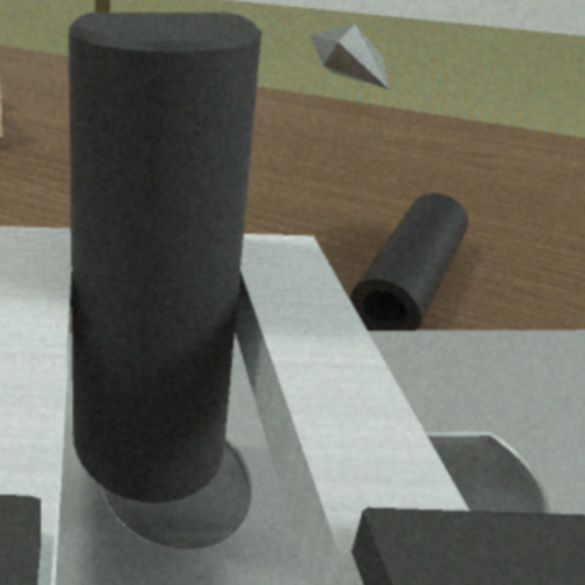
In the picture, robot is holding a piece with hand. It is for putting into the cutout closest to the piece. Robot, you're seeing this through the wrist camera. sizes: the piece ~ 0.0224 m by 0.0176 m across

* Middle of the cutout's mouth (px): [174, 472]
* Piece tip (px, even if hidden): [147, 437]
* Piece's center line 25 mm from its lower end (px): [153, 295]
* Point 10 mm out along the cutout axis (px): [178, 423]
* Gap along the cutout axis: 0.76 cm
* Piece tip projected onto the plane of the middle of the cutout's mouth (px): [145, 475]
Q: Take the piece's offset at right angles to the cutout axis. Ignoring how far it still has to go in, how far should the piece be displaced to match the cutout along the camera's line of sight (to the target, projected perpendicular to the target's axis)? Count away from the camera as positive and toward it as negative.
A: +1.2 mm
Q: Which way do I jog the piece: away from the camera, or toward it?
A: away
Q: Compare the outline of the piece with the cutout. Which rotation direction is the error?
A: Clockwise
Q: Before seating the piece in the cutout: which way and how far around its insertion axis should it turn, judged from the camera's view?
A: counterclockwise 2°
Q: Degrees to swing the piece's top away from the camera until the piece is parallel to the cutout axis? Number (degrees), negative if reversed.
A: -1
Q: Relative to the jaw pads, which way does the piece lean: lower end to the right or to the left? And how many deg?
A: 2° right
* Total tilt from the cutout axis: 2°
